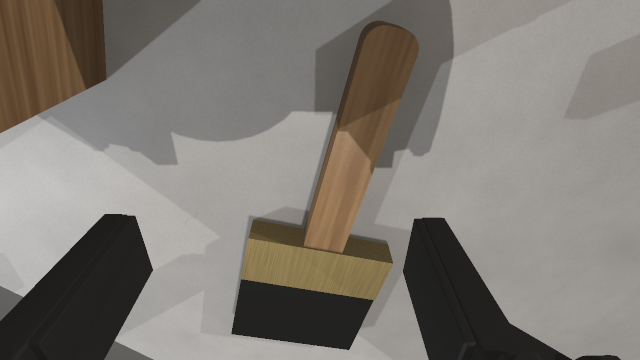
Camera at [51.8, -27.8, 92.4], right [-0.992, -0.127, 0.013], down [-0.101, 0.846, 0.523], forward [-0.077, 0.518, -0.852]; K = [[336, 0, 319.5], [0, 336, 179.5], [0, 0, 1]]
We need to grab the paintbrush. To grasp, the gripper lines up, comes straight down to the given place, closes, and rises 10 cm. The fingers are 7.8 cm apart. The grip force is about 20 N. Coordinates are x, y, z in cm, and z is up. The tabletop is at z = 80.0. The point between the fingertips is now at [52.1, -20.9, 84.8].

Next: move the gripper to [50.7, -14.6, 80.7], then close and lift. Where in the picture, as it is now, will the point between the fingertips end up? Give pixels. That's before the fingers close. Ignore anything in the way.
[306, 283]

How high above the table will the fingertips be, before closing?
0.7 cm

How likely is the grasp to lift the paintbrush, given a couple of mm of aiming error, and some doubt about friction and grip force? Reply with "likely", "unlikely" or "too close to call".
too close to call

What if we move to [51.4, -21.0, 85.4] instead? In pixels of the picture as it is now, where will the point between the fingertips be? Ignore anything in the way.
[299, 254]

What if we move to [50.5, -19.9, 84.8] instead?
[326, 270]
